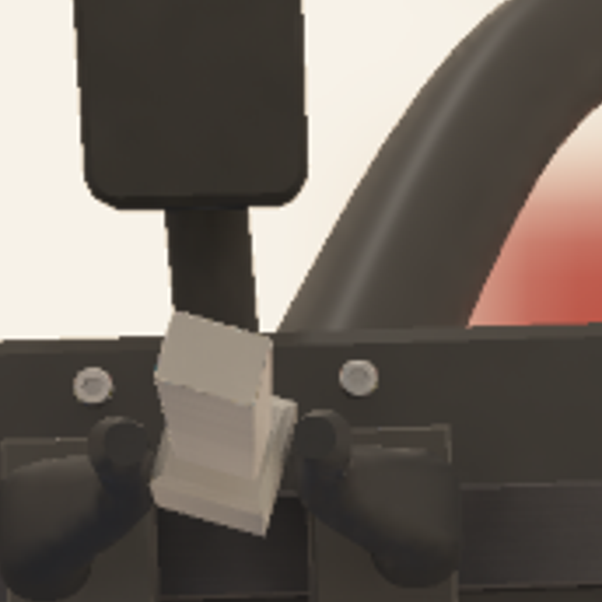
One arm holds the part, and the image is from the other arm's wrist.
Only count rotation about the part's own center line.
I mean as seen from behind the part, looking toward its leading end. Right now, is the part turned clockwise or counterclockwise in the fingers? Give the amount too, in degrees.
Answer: Counterclockwise, 18 degrees
